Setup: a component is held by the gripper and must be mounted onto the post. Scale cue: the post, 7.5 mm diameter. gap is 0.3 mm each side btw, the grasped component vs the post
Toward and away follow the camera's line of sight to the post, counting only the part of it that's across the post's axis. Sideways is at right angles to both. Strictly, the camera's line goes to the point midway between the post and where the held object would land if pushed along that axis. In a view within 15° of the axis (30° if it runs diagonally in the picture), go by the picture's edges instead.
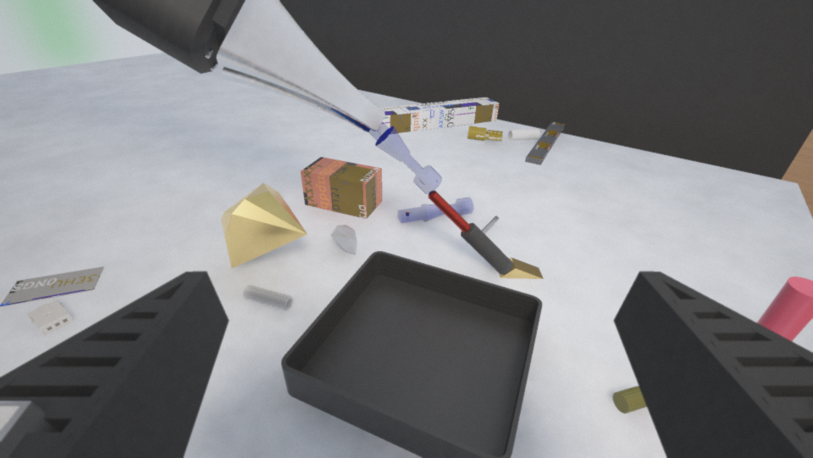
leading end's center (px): (433, 185)
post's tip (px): (430, 192)
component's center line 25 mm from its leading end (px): (409, 161)
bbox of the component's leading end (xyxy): [424, 176, 442, 194]
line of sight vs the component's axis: 67 degrees
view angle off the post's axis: 67 degrees
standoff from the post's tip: 2 mm
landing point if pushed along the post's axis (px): (435, 187)

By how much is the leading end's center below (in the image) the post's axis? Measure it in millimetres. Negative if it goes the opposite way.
-5

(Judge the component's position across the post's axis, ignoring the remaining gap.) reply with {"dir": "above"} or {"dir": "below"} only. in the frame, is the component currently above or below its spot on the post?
{"dir": "above"}

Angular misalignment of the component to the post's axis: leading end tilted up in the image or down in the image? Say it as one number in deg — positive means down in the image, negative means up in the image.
0
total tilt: 0 degrees
